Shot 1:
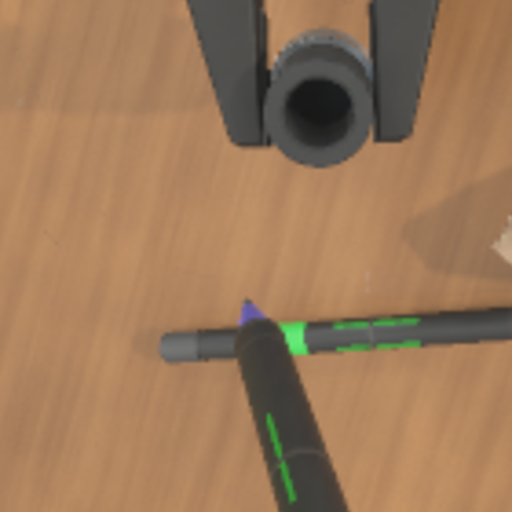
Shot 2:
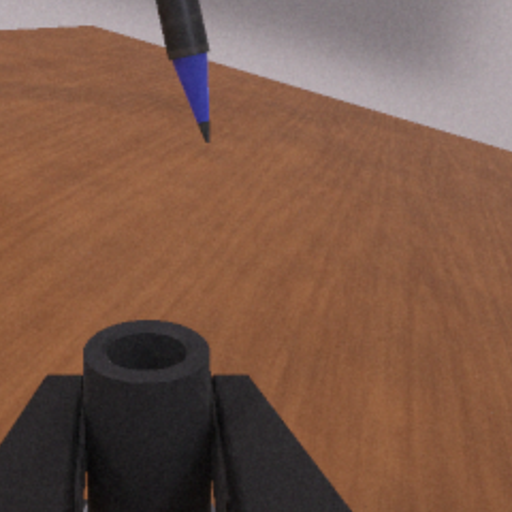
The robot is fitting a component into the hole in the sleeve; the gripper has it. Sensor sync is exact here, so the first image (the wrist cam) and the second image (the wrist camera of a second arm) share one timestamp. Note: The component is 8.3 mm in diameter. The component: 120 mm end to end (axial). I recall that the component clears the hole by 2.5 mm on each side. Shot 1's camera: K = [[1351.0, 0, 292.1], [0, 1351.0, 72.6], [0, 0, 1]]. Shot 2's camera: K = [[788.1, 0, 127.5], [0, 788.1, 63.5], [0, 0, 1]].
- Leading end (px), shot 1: [246, 300]
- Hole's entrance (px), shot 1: [318, 113]
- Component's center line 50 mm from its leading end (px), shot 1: [291, 441]
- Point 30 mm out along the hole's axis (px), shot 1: [314, 139]
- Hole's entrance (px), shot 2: [146, 347]
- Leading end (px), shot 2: [207, 142]
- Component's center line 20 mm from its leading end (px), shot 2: [186, 42]
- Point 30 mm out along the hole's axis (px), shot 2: [143, 169]
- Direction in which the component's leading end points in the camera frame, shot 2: [0.21, 0.98, 0.01]
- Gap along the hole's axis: 27.6 mm
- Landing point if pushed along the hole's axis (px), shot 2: [208, 278]
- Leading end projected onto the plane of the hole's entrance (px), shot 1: [257, 260]
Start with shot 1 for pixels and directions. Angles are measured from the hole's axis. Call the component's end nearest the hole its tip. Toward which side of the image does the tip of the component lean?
Left
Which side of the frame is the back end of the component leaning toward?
Right
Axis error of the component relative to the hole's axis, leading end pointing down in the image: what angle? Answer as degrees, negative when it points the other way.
-6
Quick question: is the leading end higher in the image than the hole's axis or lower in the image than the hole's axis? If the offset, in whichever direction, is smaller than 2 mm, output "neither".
Lower
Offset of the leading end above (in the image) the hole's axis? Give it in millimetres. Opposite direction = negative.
-28.4
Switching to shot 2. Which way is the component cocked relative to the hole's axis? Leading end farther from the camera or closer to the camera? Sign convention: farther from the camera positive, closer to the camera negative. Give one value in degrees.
-6
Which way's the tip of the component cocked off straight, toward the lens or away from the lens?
Toward
